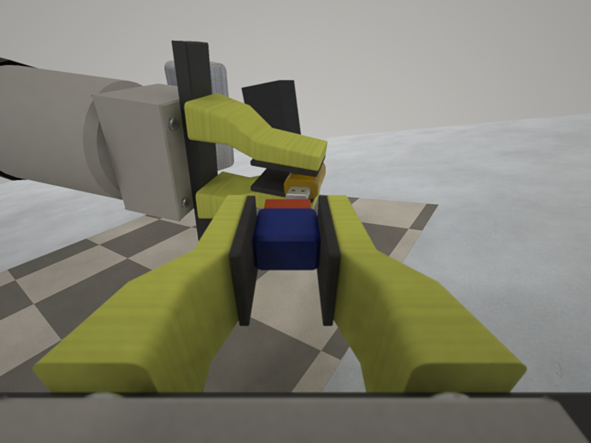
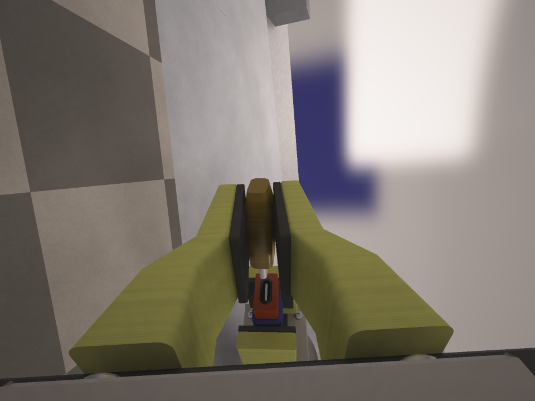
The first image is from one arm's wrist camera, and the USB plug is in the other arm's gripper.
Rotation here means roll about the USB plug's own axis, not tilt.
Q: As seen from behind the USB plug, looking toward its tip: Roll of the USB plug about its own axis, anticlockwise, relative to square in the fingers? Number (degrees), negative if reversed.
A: -9

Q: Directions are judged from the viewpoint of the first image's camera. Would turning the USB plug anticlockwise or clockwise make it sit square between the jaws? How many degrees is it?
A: 9° clockwise

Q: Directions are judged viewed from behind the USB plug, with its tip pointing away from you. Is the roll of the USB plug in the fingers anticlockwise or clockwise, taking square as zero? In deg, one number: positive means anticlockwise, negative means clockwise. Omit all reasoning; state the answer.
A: -9
